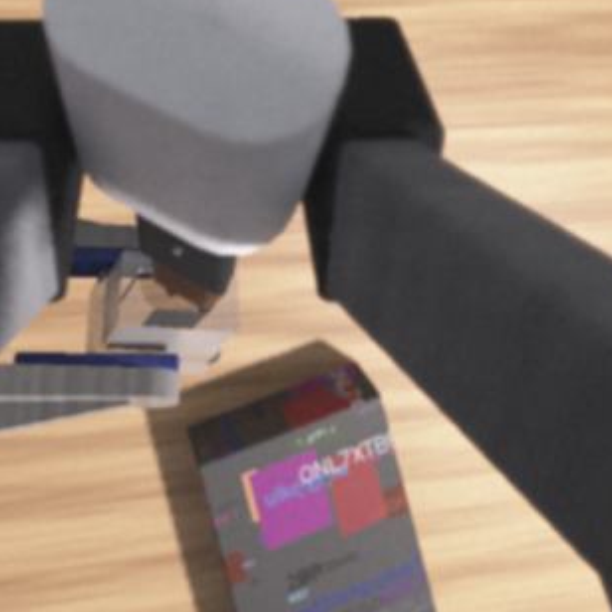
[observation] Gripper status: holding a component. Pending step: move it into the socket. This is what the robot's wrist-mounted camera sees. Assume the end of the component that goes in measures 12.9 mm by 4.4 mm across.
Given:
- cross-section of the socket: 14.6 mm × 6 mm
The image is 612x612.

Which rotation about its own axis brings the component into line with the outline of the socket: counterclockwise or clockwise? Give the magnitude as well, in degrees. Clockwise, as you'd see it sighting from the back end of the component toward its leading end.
28 degrees counterclockwise

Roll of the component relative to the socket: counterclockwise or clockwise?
clockwise

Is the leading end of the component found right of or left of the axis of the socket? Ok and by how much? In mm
0 mm

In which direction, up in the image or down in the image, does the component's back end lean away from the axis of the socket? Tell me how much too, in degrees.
2 degrees down

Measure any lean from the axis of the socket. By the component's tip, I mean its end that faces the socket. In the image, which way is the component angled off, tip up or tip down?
Tip up

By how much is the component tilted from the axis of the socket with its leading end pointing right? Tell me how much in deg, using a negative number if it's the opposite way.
14

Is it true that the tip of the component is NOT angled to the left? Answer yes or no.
yes
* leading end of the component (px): (185, 283)
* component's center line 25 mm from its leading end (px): (186, 236)
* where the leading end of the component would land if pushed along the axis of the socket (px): (180, 289)
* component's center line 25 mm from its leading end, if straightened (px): (230, 231)
